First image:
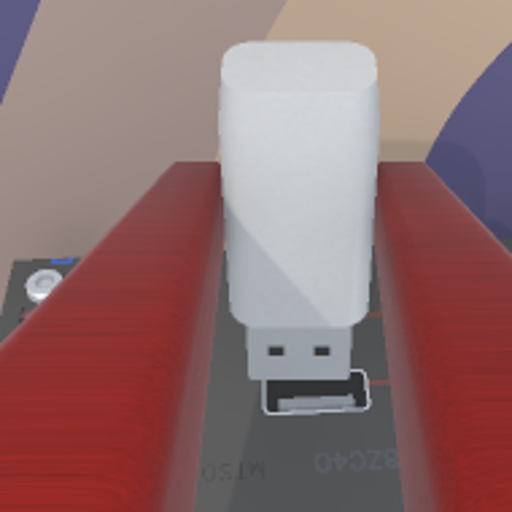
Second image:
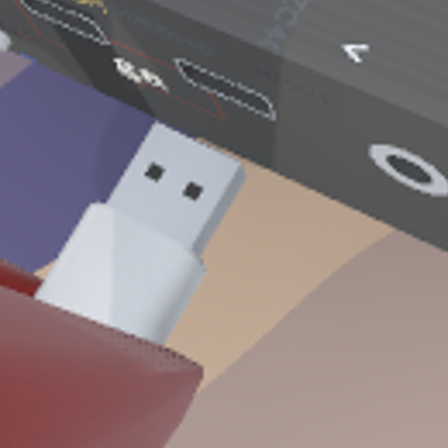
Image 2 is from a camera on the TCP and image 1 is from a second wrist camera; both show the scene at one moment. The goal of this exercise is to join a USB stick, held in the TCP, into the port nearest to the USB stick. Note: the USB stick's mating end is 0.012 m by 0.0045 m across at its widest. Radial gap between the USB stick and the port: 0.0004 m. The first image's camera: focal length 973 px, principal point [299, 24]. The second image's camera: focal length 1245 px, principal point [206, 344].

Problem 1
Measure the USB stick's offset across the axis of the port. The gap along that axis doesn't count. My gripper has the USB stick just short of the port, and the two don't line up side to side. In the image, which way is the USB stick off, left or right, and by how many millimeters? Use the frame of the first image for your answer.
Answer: Left, 2.1 mm

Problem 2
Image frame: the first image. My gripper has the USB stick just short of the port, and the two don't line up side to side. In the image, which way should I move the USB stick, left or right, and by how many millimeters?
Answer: Right, 2.1 mm

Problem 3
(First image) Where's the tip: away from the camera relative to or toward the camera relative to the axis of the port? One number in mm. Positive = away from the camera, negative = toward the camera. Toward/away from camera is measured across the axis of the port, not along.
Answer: -1.9

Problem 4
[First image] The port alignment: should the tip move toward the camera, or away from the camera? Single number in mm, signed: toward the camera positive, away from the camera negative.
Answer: -1.9

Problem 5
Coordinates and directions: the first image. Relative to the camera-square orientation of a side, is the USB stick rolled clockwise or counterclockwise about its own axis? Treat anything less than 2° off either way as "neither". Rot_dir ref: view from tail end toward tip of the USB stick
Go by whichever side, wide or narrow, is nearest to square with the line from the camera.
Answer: neither

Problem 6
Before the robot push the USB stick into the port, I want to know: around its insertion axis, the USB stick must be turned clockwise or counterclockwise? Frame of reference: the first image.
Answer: Counterclockwise

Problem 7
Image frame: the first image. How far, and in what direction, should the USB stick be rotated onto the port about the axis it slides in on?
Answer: 3 degrees counterclockwise
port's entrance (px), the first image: [315, 391]
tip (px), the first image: [299, 364]
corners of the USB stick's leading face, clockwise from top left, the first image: [250, 348], [348, 348], [349, 380], [248, 380]
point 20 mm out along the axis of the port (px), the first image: [317, 288]
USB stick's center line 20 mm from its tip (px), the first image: [299, 252]
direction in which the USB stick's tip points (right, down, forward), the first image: [0.00, 0.81, 0.58]
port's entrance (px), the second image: [225, 88]
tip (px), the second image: [202, 148]
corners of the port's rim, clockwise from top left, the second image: [176, 58], [266, 98], [274, 118], [187, 79]
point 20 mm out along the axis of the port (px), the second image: [141, 228]
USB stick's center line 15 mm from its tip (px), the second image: [137, 256]
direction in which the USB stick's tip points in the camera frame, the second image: [0.50, -0.86, 0.12]
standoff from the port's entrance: 8.5 mm
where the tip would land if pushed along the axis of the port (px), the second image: [237, 88]
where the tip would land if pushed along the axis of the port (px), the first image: [299, 405]
